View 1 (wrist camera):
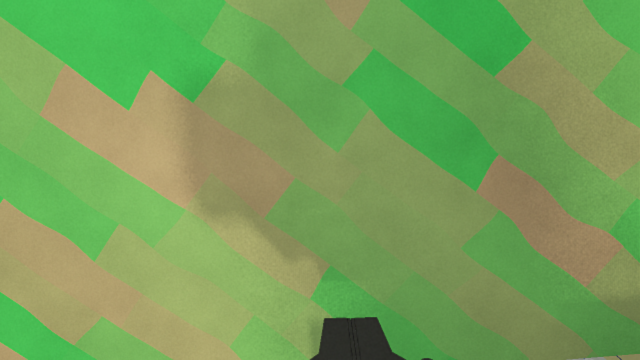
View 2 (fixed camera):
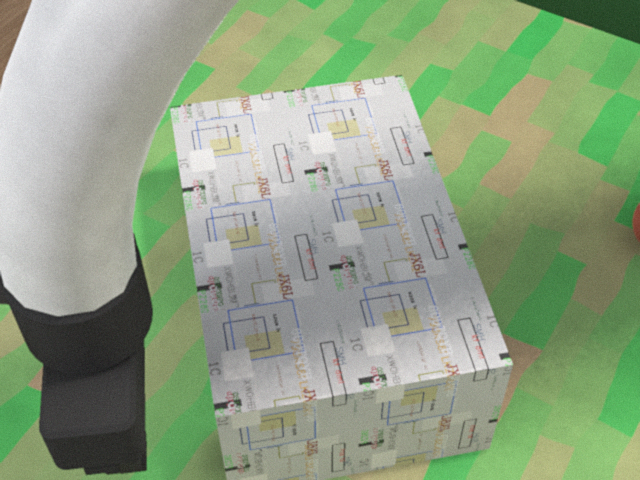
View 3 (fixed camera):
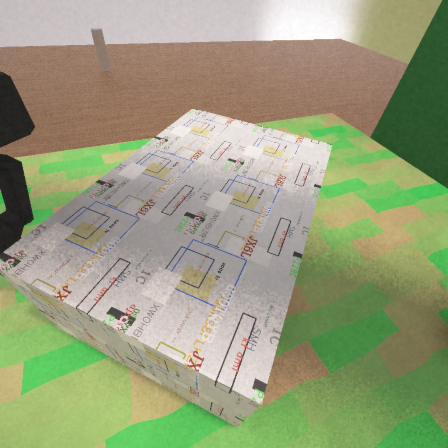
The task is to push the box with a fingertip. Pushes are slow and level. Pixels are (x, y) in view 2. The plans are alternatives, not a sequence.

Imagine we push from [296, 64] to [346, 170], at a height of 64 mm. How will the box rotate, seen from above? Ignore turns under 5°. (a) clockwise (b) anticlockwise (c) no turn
a

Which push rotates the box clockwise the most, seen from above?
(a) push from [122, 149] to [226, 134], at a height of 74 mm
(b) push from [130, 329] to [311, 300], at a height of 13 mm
(a)

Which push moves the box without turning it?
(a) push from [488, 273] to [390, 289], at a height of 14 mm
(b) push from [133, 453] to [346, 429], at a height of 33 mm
(a)

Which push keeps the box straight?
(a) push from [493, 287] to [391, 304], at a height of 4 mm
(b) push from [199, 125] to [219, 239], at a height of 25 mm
(a)
